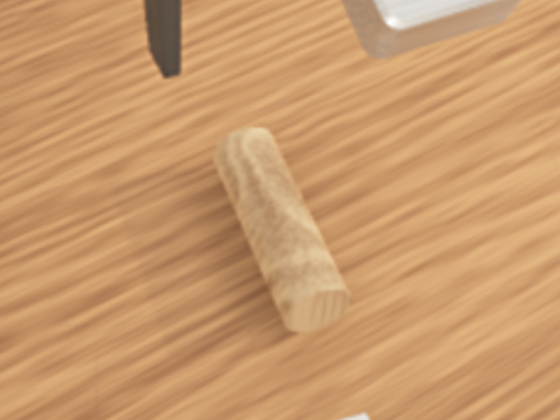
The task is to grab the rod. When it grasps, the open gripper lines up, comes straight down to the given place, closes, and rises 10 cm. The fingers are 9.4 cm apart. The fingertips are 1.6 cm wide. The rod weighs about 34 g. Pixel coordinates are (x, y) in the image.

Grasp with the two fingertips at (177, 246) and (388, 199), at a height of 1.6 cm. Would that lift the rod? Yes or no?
Yes
